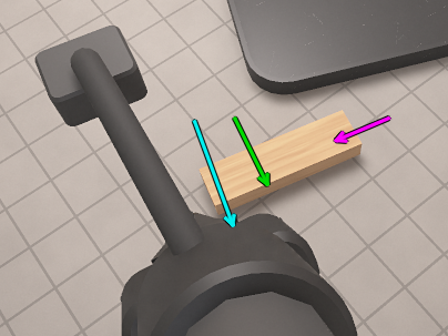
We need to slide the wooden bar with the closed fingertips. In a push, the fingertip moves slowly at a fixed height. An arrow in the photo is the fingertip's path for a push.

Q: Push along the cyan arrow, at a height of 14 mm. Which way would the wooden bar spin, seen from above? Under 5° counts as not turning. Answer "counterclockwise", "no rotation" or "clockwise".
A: counterclockwise

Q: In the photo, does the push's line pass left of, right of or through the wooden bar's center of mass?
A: Left of it

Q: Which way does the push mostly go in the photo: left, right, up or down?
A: down
